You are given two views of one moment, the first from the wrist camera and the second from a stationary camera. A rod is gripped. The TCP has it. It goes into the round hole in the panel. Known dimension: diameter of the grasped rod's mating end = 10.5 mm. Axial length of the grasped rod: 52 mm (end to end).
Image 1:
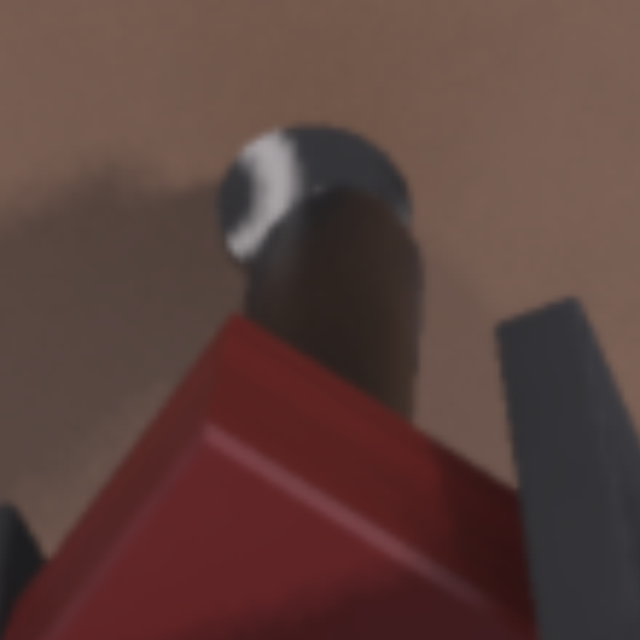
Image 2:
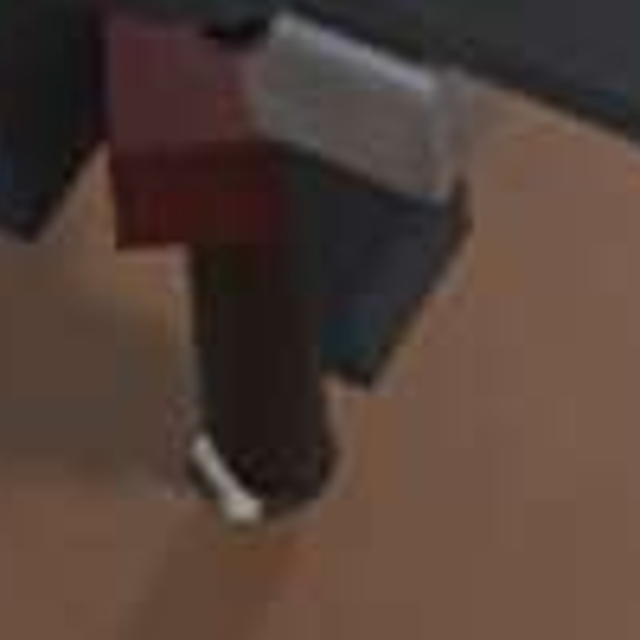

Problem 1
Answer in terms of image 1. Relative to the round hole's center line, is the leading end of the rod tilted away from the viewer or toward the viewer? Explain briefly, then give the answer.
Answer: If it were straight, the rod would be seen about 28° from end-on
It's seen about 23° from end-on
Its back end leans 28 - 23 = 5° toward the viewer, so its leading end points away from the viewer
So: Away
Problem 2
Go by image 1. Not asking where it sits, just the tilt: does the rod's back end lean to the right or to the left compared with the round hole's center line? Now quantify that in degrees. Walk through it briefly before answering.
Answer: Leading end at (344, 233)
30 mm back along its center line: (309, 463)
If it were straight, that would be at (336, 501)
The difference has a component of 28.4 px to the left
At about 19.35 px/mm, that's 28.4 / 19.35 = 1.5 mm
Its back end leans asin(1.5 / 30) = 3° that way, so its leading end points to the right
So: Left, 3°
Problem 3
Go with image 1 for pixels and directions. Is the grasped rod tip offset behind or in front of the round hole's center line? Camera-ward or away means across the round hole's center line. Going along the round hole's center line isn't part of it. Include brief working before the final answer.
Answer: Image 1: leading end at (344, 233), round hole at (314, 214)
Image 2: leading end at (269, 467), round hole at (263, 456)
Let g be the gap along the axis, d the offset away from image 1's camera, and s the offset to the right in image 1
s ≈ 2.0 mm
In image 1 it looks 1.1 mm out along the axis: 0.46 g + 0.89 d - 0.01 s = 1.1
In image 2 it looks -1.0 mm out along the axis: 0.54 g - 0.39 d - 0.74 s = -1.0
Solving: g = 1.3 mm, d = 0.6 mm
So: Behind
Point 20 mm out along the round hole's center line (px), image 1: (304, 376)
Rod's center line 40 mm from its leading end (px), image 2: (243, 152)
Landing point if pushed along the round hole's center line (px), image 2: (270, 475)
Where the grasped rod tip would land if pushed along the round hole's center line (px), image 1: (345, 224)
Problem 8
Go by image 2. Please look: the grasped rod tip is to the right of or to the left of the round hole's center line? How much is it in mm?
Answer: Right, 0.4 mm
